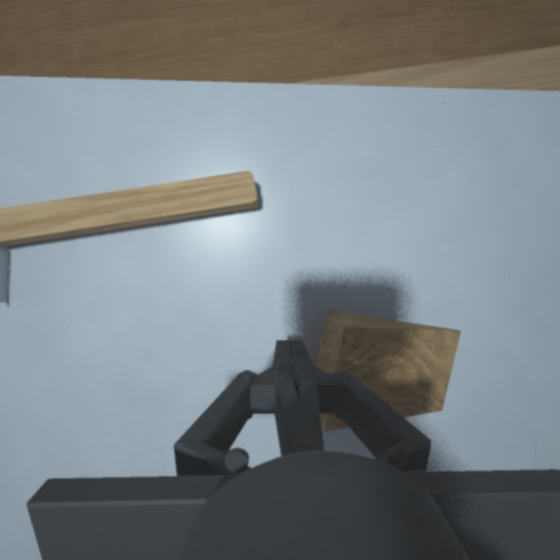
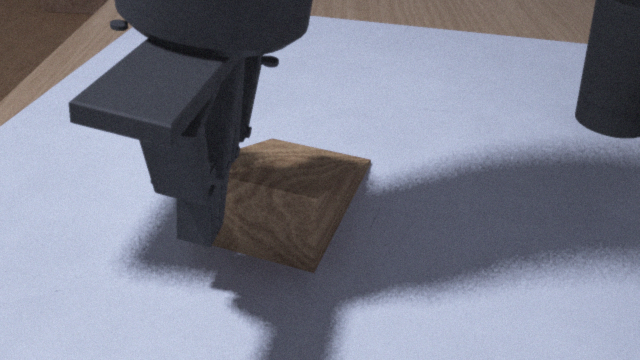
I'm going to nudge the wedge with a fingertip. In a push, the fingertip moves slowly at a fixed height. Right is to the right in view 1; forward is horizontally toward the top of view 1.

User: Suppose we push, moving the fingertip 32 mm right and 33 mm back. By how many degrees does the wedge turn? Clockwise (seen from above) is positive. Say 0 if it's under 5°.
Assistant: -20

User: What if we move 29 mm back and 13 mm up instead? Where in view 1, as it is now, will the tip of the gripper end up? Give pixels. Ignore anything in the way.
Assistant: [290, 414]

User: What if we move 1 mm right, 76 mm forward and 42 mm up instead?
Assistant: [301, 195]

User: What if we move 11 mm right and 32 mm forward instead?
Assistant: [309, 295]

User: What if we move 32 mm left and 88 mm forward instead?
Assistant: [230, 190]

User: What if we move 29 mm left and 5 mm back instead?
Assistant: [238, 360]
